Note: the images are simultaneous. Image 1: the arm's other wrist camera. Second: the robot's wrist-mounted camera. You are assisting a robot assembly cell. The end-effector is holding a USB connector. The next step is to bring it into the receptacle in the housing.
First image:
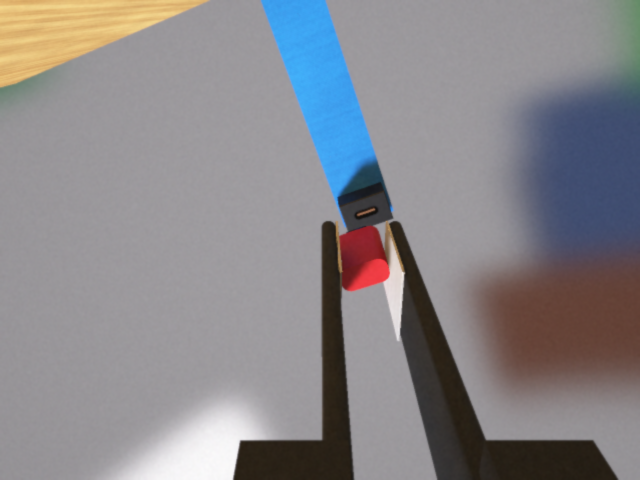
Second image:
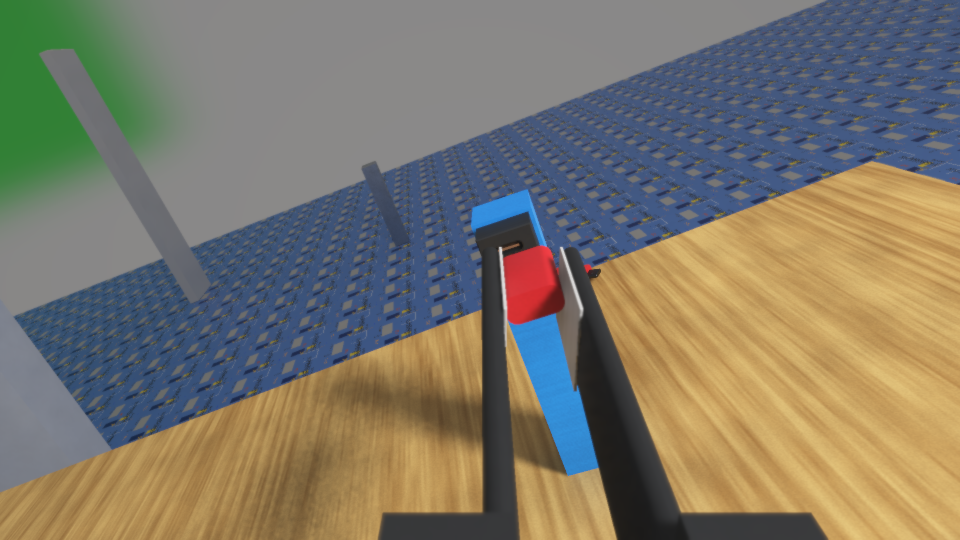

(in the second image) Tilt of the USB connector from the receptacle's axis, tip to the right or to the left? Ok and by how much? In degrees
Left, 1°
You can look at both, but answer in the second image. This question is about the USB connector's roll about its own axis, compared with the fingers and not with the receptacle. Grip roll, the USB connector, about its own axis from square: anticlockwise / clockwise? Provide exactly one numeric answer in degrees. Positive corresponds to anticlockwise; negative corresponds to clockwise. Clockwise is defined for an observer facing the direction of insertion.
20
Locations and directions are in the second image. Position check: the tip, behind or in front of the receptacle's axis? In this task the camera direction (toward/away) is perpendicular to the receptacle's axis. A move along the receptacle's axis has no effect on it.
In front
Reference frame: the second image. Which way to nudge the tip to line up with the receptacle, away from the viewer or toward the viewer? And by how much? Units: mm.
Away, 2.4 mm
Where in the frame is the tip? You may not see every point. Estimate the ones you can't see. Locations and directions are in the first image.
(356, 231)
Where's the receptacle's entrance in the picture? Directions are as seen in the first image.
(366, 212)
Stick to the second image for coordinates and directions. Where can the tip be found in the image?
(524, 253)
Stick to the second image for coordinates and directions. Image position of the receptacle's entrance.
(508, 248)
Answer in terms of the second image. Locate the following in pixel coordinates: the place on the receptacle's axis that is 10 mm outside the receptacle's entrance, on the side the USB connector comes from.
(509, 261)
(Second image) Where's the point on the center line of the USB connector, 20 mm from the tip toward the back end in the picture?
(530, 282)
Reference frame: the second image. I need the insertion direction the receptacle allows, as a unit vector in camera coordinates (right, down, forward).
[0.02, -0.40, 0.92]
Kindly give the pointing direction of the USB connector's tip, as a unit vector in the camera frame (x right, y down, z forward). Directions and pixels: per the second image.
[0.00, -0.40, 0.92]
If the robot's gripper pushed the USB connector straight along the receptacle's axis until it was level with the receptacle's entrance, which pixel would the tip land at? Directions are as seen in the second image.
(523, 239)
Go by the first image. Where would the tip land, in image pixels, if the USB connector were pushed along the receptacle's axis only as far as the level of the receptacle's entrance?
(354, 220)
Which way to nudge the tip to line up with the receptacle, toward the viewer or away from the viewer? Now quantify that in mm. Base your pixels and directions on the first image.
Toward, 1.7 mm
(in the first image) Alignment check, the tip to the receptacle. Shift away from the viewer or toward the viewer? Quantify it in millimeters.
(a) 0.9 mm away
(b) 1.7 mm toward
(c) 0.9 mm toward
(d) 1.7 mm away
b
